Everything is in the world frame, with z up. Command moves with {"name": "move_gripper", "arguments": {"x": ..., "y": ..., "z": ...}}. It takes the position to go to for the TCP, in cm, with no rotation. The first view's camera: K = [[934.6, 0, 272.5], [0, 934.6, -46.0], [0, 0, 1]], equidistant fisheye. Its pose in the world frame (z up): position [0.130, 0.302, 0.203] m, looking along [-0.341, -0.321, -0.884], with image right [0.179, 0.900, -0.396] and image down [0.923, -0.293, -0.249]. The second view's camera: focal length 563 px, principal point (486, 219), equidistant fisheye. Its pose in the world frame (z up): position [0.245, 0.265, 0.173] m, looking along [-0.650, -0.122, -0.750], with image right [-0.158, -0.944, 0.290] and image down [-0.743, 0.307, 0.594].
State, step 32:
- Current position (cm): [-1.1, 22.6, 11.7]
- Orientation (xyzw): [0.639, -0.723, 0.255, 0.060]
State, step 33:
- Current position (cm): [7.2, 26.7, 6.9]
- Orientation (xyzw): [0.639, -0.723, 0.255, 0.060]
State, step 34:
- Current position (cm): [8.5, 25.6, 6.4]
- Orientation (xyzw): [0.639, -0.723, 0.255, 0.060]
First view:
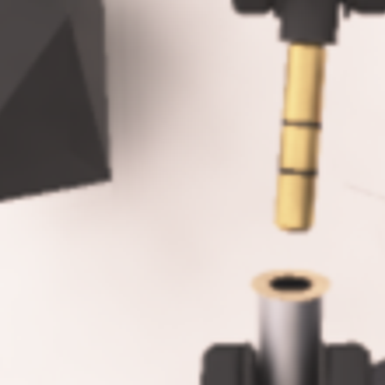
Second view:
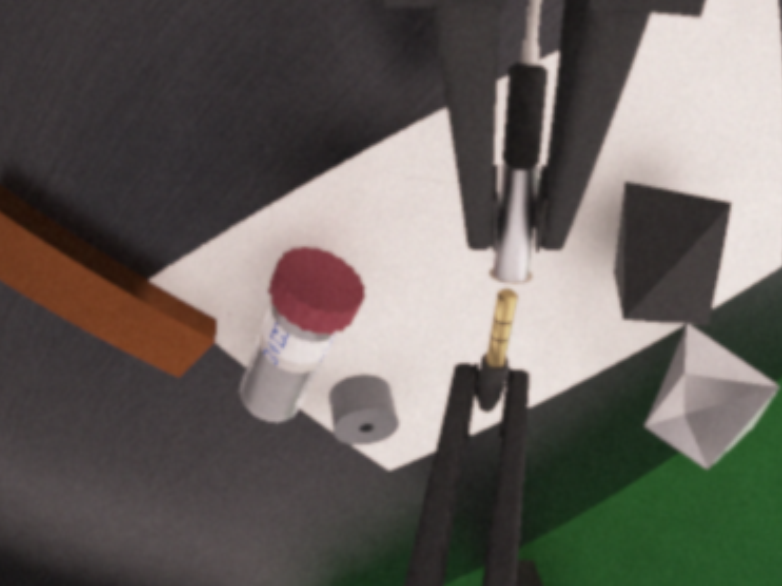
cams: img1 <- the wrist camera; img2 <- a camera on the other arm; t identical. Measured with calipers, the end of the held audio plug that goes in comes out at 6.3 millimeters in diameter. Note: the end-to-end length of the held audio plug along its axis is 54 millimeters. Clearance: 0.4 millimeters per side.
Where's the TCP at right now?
[8.5, 25.6, 6.4]
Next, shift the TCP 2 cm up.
{"name": "move_gripper", "arguments": {"x": 8.5, "y": 25.6, "z": 8.4}}
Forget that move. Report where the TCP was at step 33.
[7.2, 26.7, 6.9]
